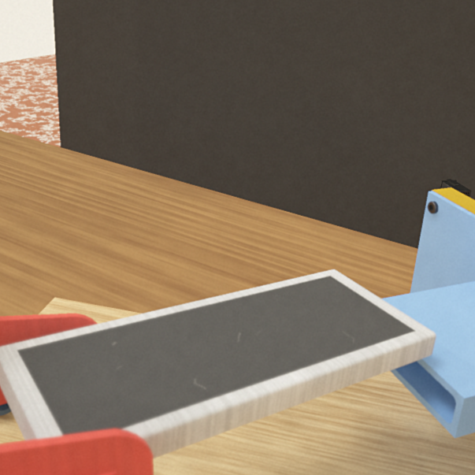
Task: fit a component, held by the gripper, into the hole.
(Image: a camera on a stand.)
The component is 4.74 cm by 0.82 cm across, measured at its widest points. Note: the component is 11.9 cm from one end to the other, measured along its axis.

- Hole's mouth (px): (404, 363)
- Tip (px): (378, 308)
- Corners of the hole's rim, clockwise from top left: (364, 311), (457, 399), (451, 426), (361, 334)
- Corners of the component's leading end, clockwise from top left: (333, 268), (437, 333), (432, 356), (329, 288)
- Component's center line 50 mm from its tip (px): (257, 344)
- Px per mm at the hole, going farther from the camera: 1.7
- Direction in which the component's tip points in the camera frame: [0.84, -0.11, 0.54]
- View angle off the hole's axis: 57°
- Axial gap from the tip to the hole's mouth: 5 mm
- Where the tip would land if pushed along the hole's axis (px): (390, 306)
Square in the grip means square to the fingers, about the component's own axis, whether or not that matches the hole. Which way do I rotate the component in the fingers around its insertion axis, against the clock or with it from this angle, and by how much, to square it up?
Against the clock, 4°
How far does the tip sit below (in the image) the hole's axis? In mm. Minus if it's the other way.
-19
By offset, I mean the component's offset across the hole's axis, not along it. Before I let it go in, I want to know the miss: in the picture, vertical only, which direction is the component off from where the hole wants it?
Up
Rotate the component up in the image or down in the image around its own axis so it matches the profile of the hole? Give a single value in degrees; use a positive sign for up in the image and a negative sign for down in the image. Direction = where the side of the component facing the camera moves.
-1
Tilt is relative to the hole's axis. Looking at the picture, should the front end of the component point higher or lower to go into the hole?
lower
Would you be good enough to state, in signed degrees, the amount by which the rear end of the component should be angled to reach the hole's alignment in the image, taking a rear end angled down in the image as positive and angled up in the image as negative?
-4°
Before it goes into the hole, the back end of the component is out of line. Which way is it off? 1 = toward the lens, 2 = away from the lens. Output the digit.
1
